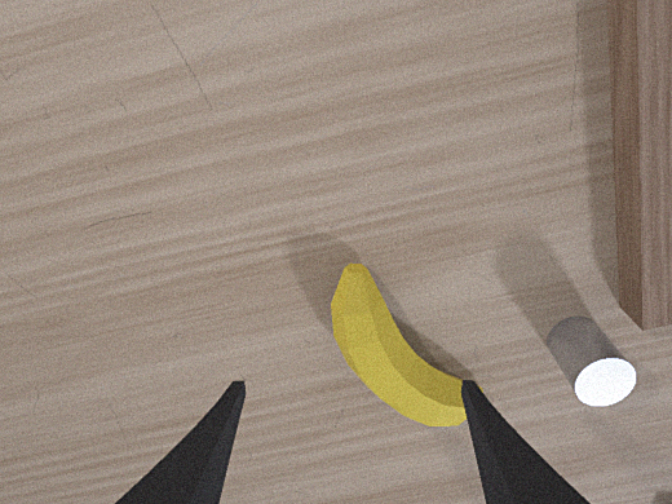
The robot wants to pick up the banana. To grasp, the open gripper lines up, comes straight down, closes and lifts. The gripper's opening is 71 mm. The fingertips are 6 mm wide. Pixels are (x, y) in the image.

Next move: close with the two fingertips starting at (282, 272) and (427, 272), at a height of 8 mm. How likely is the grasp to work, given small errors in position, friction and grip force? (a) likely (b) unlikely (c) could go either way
b
